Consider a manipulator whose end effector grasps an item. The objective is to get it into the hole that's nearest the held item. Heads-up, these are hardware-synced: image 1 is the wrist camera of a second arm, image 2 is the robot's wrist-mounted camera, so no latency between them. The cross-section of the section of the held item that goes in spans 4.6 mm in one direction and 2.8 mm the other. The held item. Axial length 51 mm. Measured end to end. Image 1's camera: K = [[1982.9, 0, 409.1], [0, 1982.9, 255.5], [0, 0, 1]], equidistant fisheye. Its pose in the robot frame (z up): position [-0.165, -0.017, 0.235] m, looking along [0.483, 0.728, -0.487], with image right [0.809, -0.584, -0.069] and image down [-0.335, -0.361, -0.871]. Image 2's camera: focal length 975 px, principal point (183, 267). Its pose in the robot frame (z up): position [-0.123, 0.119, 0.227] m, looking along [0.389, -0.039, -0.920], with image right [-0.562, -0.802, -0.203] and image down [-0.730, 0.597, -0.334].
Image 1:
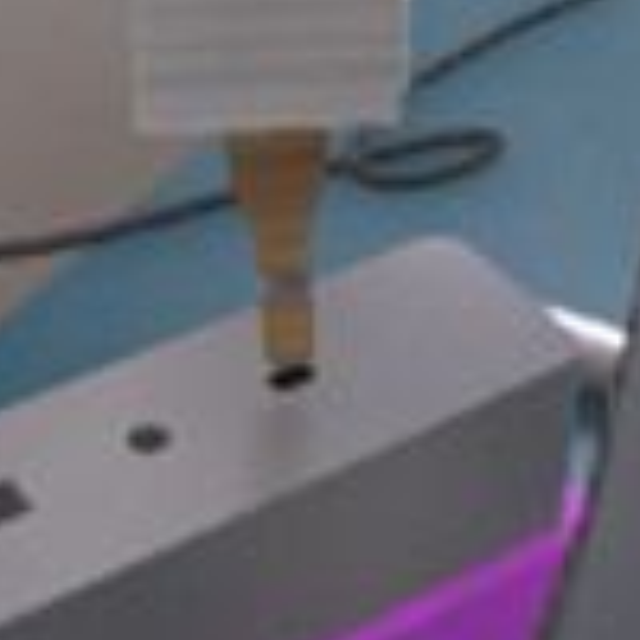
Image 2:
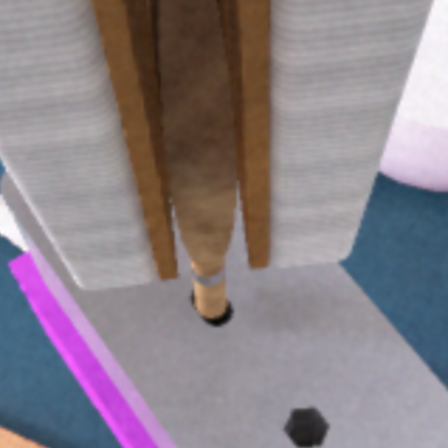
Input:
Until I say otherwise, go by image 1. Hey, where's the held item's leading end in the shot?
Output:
(289, 356)
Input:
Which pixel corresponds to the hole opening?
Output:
(291, 377)
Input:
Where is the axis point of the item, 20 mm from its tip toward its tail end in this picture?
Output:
(277, 174)
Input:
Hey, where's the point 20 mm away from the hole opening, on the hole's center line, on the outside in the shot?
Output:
(287, 195)
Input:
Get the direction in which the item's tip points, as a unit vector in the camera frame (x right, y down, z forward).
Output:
[0.01, 0.79, 0.61]
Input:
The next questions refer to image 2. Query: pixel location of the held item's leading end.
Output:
(210, 295)
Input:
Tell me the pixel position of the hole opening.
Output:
(211, 304)
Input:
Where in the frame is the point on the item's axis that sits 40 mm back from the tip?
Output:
(188, 36)
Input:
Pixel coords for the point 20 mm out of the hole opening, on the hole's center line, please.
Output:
(198, 204)
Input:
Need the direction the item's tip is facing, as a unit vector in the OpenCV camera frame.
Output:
[0.06, 0.39, 0.92]
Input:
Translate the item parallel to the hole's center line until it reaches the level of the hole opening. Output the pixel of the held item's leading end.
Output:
(211, 305)
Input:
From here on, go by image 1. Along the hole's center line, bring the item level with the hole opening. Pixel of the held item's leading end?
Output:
(289, 377)
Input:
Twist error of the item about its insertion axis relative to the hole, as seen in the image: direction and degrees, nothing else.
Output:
clockwise 29°
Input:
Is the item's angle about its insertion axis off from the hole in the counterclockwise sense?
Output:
No.
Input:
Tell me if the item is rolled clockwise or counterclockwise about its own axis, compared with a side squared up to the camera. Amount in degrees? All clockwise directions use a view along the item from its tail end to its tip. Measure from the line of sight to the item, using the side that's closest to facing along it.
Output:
Can't tell exactly from this view: somewhere between 19° clockwise and 26° counterclockwise. A closer look or another angle would help.
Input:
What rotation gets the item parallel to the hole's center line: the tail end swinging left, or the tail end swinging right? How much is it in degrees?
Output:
right, 2°
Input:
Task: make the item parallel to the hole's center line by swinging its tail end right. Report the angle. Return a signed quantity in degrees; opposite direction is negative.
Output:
2
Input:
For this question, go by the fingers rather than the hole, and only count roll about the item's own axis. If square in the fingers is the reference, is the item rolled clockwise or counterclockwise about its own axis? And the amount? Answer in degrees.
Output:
0°
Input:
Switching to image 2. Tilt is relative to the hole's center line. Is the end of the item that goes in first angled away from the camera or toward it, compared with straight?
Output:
away
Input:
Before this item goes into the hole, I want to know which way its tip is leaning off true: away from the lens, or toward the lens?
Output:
Away from the lens
